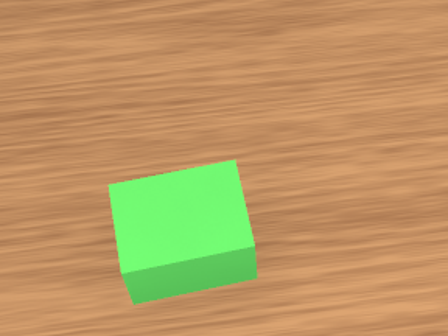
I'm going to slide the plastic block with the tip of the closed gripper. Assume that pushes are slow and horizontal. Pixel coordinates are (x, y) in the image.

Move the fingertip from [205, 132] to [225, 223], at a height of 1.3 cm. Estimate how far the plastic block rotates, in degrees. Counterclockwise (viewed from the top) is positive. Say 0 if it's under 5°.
-37
